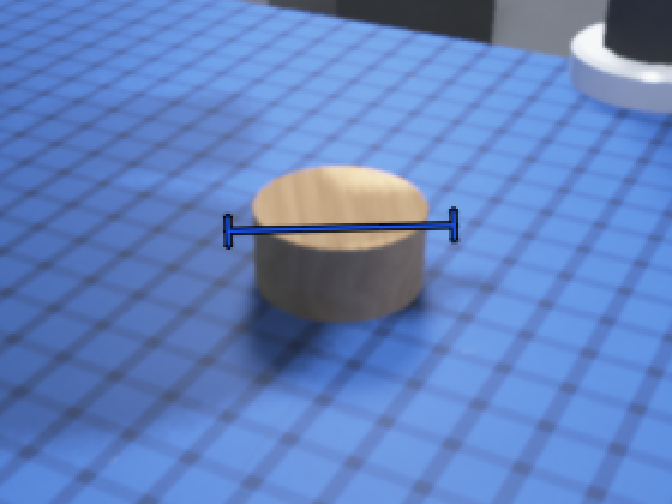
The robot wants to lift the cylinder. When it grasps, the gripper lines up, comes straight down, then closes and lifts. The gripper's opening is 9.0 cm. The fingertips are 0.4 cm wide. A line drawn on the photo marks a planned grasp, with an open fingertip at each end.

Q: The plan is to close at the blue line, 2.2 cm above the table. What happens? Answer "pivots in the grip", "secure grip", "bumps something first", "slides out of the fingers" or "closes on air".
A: secure grip
